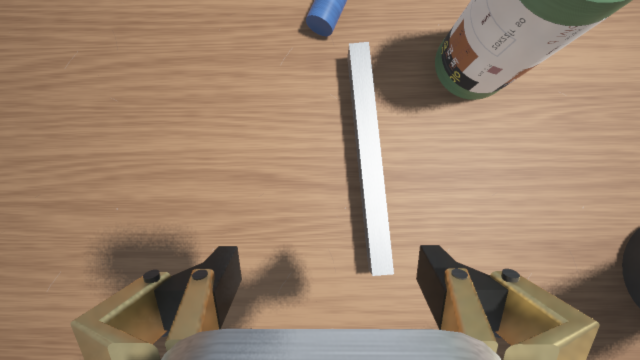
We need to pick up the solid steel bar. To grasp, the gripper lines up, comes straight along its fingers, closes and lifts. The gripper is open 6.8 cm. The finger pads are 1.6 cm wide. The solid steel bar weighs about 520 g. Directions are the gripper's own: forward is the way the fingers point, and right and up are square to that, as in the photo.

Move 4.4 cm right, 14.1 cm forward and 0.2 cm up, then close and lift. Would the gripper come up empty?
No.

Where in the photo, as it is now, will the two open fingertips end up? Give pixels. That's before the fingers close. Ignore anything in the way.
(338, 158) and (420, 157)

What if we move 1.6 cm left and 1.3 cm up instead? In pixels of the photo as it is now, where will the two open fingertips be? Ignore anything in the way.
(193, 233) and (377, 231)

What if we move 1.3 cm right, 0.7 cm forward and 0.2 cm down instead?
(275, 257) and (443, 256)

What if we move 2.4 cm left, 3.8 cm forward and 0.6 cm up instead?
(212, 207) and (347, 206)

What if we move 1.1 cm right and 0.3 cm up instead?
(267, 256) and (448, 255)

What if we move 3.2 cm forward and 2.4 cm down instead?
(262, 266) and (394, 265)

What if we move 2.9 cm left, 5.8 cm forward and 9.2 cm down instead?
(236, 325) and (335, 326)

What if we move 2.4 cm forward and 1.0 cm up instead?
(252, 212) and (403, 211)

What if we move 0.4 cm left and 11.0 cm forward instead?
(276, 173) and (368, 172)
